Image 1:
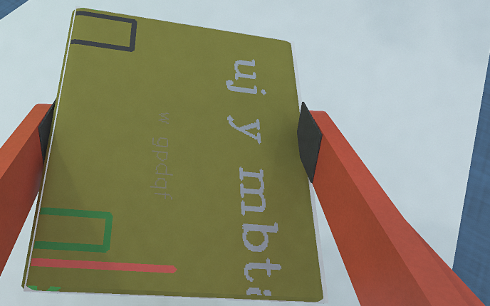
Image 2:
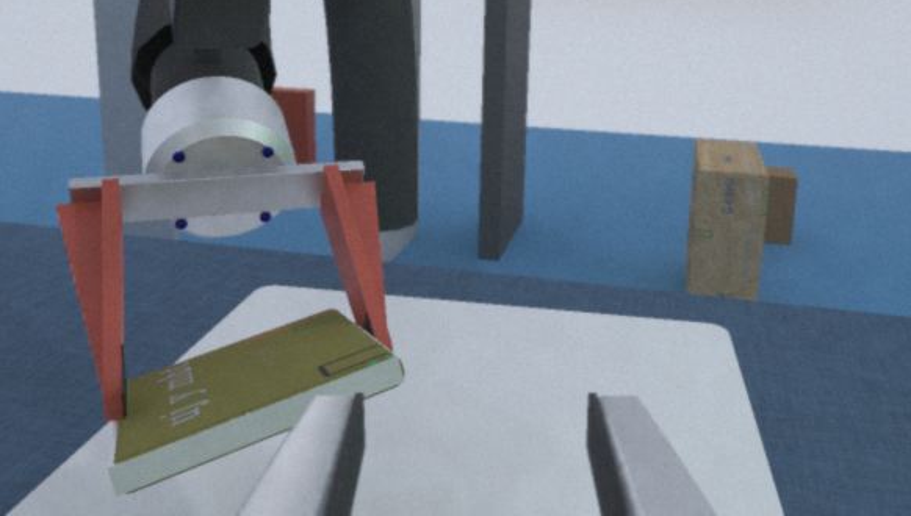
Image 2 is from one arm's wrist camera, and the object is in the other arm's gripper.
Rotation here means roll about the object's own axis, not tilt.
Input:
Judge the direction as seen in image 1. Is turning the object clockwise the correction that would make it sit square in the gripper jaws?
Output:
No
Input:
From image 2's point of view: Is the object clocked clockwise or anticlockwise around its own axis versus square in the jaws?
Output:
Anticlockwise
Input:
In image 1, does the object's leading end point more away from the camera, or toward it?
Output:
Away
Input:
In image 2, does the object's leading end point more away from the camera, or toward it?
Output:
Toward
